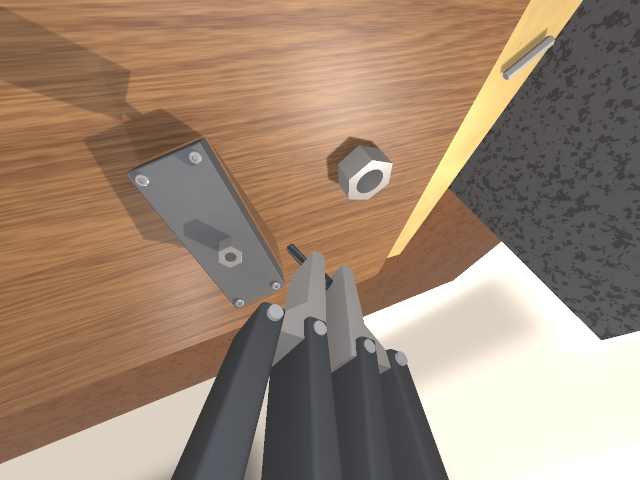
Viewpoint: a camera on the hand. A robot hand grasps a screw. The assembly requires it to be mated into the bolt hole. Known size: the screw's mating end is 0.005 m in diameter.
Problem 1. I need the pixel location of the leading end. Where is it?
[289, 247]
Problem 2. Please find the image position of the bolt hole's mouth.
[230, 257]
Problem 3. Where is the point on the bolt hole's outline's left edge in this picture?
[224, 258]
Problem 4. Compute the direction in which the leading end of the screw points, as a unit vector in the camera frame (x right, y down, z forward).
[-0.63, -0.58, 0.52]
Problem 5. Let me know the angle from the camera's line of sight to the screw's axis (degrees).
55°
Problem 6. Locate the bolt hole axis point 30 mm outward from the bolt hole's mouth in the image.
[227, 290]
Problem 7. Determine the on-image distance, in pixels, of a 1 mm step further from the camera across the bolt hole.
1.5
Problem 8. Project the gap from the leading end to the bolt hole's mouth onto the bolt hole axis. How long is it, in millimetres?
20 mm
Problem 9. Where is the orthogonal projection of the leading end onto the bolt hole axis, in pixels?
[228, 278]
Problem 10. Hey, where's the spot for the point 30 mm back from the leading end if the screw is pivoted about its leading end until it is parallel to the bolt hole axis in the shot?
[301, 282]
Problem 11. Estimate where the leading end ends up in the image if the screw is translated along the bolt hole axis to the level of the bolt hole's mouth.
[284, 230]
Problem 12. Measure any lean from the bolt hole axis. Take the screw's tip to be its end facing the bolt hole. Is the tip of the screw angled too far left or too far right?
Too far left
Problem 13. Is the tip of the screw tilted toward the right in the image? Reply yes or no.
no
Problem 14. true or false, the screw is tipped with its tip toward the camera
true
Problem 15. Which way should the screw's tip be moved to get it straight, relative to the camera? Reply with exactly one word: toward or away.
away
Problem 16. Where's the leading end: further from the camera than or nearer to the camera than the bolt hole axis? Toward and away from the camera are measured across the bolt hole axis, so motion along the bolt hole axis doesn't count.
nearer
